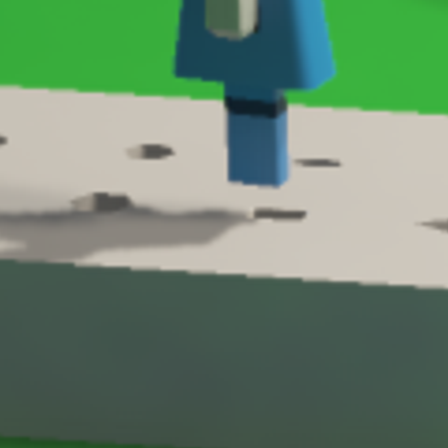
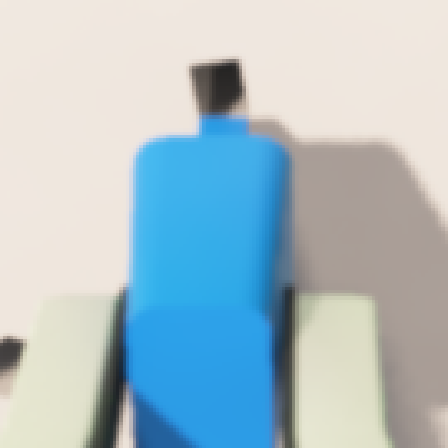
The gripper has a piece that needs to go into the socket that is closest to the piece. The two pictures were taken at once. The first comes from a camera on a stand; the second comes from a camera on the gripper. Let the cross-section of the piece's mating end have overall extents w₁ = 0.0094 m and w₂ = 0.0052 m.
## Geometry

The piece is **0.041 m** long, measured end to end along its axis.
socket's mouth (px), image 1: (277, 214)
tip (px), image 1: (258, 181)
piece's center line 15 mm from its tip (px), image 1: (255, 100)
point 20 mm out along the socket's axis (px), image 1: (273, 106)
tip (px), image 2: (225, 154)
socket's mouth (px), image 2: (221, 102)
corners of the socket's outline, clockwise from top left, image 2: (189, 65), (239, 59), (254, 138), (204, 145)
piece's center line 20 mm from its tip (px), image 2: (215, 261)
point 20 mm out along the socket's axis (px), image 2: (211, 199)
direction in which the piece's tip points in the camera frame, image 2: [0.00, -0.38, 0.92]
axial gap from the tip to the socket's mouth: 6.0 mm
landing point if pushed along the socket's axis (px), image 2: (227, 126)
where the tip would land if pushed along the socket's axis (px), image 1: (260, 213)

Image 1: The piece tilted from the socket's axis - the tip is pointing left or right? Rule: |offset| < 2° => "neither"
neither

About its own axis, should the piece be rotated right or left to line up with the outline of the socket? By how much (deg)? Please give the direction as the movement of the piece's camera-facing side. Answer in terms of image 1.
9° right

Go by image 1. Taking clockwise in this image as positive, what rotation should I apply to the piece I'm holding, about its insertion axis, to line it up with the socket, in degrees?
-9°

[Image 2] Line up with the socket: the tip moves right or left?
left
